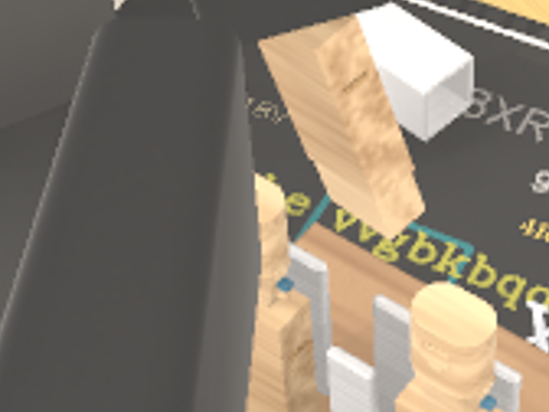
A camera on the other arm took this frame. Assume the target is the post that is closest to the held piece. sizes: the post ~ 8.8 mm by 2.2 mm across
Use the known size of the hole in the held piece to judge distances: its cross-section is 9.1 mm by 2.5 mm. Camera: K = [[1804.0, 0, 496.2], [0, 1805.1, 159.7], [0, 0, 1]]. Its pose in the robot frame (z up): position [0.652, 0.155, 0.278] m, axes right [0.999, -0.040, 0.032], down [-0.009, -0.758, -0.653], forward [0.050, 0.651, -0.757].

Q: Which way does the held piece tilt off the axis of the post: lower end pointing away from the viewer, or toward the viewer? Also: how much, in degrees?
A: Toward, 2°
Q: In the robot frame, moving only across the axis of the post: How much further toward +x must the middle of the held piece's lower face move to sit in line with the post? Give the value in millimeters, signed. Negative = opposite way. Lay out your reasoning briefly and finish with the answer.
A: Move to the right ≈ 2.6 mm, along [1.00, 0.02, 0.00]
Move away from the viewer ≈ -2.8 mm, along [-0.02, 1.00, 0.00]
x: 2.6 × 1.0 + -2.8 × -0.02 = 2.7 mm
=> +2.7
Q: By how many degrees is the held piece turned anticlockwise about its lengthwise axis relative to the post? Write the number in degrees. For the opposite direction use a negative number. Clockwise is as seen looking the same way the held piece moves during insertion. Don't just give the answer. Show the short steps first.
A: Across its lower end, its midline runs from (359, 220) to (395, 188)
Matched to the post, that would run from (363, 222) to (392, 187)
So it's rolled about 11° clockwise
=> -11
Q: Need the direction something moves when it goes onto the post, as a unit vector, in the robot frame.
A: [0.00, 0.00, -1.00]
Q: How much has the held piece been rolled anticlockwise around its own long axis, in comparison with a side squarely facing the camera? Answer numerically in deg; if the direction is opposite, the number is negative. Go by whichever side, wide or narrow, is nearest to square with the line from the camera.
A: +26
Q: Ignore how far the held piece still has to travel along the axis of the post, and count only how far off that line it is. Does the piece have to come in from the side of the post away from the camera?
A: Yes
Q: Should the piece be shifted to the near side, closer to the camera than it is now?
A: Yes
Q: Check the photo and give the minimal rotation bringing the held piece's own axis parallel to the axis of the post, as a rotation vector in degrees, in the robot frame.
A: [2, 14, 0]
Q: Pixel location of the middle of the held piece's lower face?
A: (377, 204)
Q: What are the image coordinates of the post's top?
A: (397, 308)
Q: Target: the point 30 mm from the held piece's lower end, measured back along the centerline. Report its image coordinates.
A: (319, 61)
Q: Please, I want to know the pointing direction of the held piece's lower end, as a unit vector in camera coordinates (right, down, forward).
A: [0.21, 0.66, 0.72]
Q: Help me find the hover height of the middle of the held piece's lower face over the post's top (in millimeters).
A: 21.9 mm
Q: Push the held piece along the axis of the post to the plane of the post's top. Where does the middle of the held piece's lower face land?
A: (380, 294)
